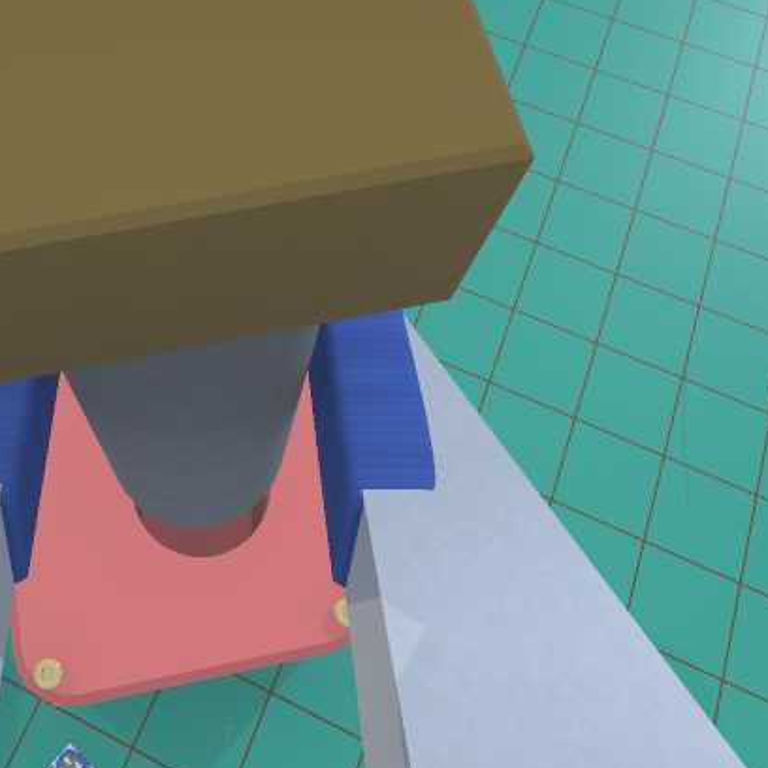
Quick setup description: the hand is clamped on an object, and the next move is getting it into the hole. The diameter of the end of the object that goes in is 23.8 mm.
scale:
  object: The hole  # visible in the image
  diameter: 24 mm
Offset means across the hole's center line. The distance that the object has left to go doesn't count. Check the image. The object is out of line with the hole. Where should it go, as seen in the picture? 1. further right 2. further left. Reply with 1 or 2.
1

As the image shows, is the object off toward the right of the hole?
No

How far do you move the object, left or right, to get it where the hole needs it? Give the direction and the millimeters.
1.4 mm right

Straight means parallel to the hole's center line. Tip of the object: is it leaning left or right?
Right.

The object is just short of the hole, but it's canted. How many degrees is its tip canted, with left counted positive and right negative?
-2°
